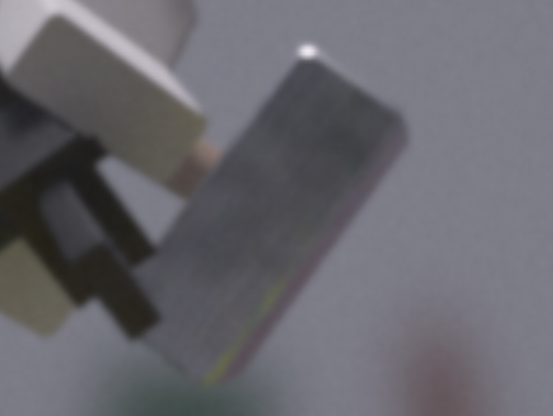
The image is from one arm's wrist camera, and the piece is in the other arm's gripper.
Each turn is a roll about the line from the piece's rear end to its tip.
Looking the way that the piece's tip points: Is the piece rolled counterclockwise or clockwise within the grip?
Counterclockwise

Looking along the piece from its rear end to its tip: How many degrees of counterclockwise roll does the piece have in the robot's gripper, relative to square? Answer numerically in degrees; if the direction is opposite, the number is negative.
19
